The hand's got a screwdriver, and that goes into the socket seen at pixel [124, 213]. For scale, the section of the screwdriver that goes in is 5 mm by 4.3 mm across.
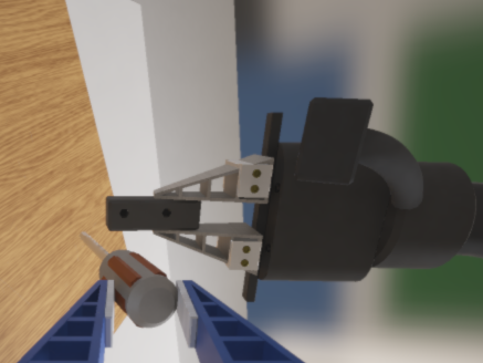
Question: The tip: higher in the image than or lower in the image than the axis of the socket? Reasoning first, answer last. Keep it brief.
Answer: Tip at (82, 235), socket at (124, 213)
Gap along the axis ≈ 2.7 mm
Pushed straight in, it lands at (82, 234)
Its miss has a component of 19.8 px toward the bottom of the picture
Scale that way ≈ 1.76 px/mm
Offset = 19.8 / 1.76 = 11.2 mm
Final answer: lower

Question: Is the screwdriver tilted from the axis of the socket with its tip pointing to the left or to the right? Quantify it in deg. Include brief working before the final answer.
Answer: Tip at (82, 235)
50 mm back along its center line: (108, 260)
If it were straight, that would be at (90, 262)
The difference has a component of 19.0 px to the right
At about 2.21 px/mm, that's 19.0 / 2.21 = 8.6 mm
Its tail end leans asin(8.6 / 50) = 10° that way, so its tip points to the left
Final answer: left, 10°

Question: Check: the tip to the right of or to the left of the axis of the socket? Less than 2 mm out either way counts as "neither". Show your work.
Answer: Tip at (82, 235), socket at (124, 213)
Gap along the axis ≈ 2.7 mm
Pushed straight in, it lands at (82, 234)
Its miss has a component of 41.9 px to the left
Scale that way ≈ 1.76 px/mm
Offset = 41.9 / 1.76 = 23.8 mm
Final answer: left

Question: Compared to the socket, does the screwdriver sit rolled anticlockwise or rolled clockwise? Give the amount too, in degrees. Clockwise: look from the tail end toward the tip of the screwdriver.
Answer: Can't tell exactly from this view: probably between 7° clockwise and 23° anticlockwise. A closer look or another angle would help.
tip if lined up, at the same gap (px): (124, 214)
